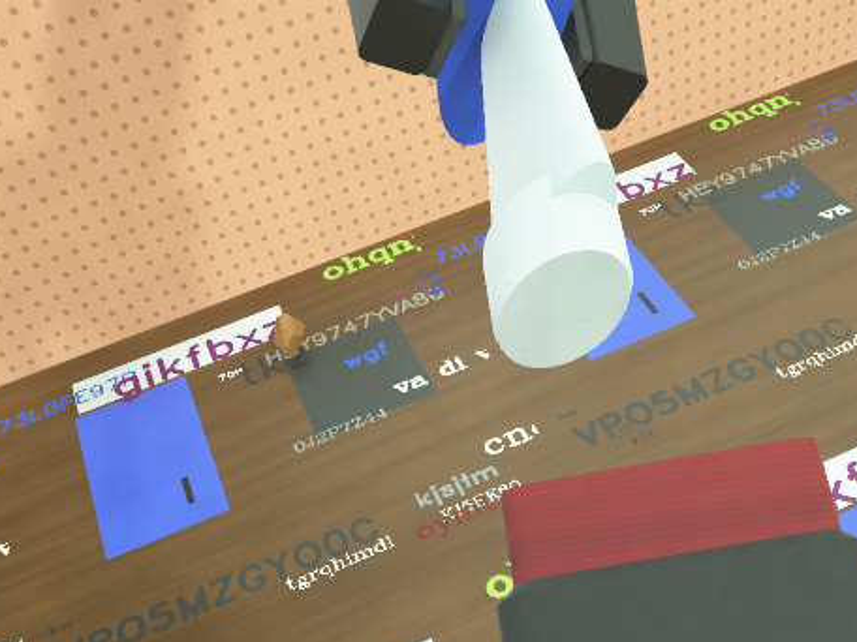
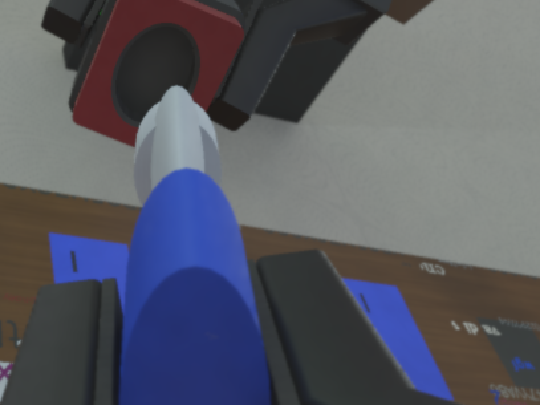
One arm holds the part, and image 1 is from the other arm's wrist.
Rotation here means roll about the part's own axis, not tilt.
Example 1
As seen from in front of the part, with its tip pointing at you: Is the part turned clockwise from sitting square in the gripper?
no

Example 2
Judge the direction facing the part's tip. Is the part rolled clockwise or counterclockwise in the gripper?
counterclockwise

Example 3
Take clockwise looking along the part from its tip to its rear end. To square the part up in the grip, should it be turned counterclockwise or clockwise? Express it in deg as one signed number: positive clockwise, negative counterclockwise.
7

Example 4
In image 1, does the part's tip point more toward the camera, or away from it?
toward
